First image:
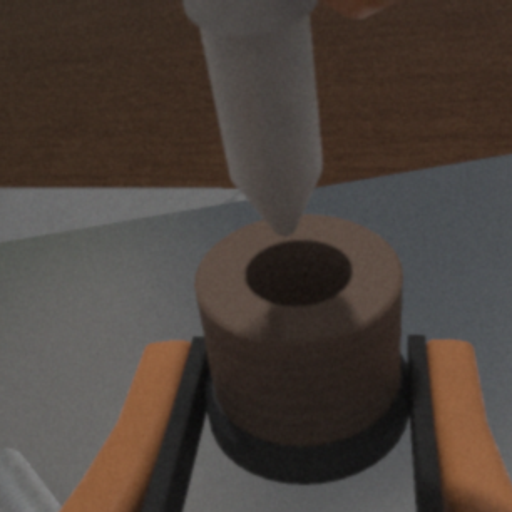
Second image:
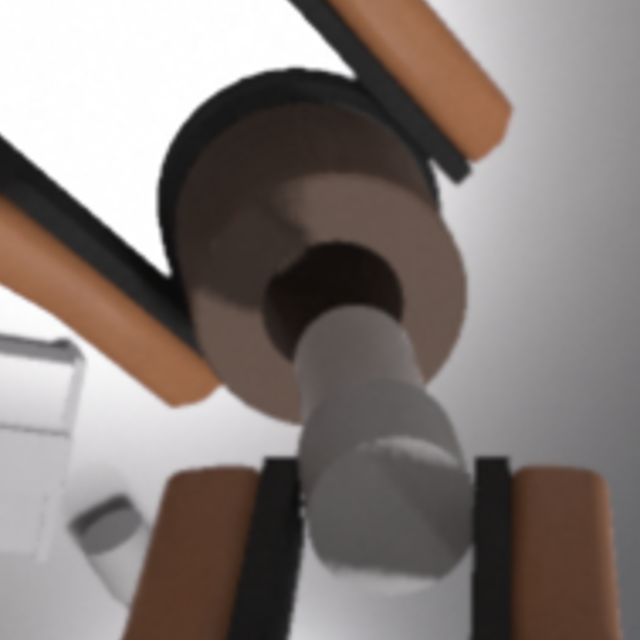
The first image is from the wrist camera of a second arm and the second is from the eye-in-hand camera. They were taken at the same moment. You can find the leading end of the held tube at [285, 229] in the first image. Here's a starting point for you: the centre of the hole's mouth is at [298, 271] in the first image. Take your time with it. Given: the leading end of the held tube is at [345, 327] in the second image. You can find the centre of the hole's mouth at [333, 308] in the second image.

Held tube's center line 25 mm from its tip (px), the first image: [253, 11]
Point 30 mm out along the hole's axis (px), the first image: [277, 6]
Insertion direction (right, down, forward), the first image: [0.01, 0.69, 0.73]
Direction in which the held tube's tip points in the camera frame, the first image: [0.03, 0.57, 0.82]
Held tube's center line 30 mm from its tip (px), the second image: [383, 476]
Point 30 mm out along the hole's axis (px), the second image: [399, 490]
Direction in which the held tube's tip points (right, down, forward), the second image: [-0.17, -0.48, 0.86]
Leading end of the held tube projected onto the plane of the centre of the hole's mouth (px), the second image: [332, 291]
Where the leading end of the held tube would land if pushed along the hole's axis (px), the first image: [289, 278]
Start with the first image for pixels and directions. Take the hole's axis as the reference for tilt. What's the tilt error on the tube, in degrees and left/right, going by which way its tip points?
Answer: 2° right
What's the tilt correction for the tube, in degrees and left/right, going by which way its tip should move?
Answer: 2° left
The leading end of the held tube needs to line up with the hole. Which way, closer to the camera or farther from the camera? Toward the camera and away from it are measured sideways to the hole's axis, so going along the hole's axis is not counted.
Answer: Farther
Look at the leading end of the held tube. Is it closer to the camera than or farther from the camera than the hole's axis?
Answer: Closer
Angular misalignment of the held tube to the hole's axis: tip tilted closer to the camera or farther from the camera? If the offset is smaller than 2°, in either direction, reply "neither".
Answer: Farther
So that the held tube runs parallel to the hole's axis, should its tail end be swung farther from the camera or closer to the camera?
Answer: Farther
